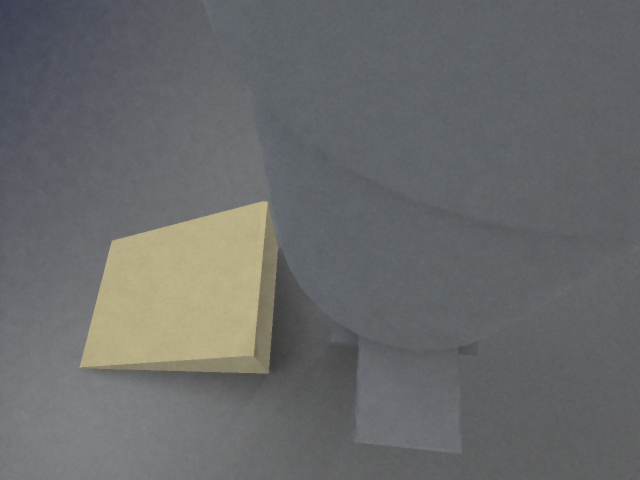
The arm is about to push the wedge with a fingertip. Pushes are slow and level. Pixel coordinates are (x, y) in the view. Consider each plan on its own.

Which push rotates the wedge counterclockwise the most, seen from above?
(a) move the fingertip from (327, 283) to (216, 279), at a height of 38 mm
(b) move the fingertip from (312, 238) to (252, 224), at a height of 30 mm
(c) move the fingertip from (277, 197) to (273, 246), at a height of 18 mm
(b)
